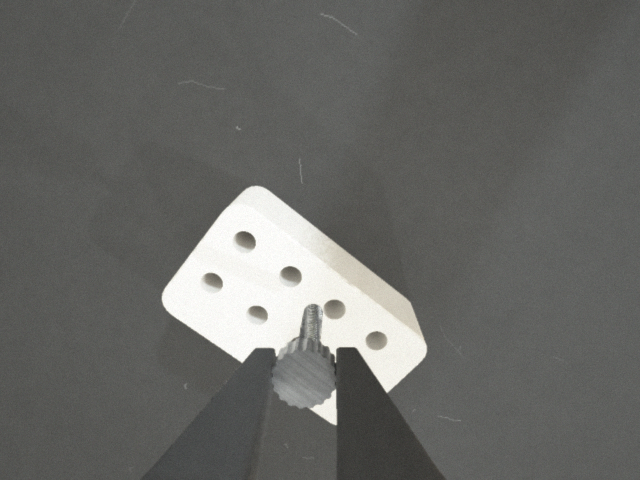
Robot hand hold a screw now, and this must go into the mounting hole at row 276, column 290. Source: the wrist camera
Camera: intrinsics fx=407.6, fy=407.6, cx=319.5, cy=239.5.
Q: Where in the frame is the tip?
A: (313, 312)
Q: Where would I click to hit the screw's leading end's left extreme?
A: (303, 310)
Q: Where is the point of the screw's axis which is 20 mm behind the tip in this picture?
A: (308, 343)
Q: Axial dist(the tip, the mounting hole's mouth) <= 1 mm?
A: no
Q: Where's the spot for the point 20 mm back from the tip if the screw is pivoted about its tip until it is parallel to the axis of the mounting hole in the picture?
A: (309, 350)
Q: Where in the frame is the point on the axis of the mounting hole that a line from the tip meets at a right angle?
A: (287, 289)
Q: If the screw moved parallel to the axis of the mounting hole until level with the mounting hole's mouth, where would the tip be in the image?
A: (314, 298)
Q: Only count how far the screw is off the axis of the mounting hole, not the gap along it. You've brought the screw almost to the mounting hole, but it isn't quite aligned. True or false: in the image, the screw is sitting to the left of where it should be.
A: False
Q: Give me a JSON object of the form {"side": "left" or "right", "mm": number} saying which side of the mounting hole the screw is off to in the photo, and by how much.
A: {"side": "right", "mm": 8.9}
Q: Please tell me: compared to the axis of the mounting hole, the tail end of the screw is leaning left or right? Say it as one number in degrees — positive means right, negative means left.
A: -1
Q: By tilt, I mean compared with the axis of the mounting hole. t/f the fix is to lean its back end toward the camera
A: false
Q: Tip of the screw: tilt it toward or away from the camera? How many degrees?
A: Toward, 5°
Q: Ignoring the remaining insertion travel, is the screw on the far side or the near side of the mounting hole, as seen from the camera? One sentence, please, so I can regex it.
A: It is on the far side.
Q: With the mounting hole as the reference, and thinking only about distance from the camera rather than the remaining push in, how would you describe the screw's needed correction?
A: Closer to the camera
